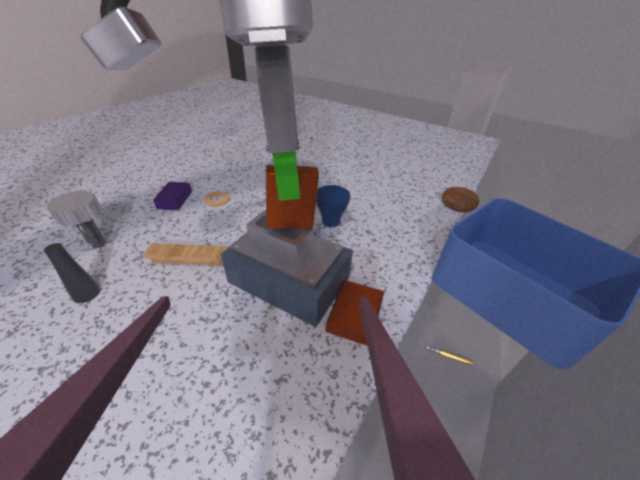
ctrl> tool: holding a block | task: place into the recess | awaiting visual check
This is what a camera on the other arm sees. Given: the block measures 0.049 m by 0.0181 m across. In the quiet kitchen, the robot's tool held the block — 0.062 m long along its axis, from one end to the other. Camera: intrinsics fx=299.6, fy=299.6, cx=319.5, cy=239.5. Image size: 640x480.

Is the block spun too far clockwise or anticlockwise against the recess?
anticlockwise
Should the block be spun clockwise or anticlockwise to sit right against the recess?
clockwise
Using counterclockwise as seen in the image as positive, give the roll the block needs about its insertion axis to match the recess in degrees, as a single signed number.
-34.8
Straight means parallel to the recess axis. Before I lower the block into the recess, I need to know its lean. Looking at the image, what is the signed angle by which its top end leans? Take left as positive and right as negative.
-3.9°
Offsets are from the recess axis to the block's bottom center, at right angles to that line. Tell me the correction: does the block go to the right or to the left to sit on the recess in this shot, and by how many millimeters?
To the left, 11.3 millimeters
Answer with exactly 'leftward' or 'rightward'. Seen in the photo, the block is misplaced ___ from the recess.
rightward
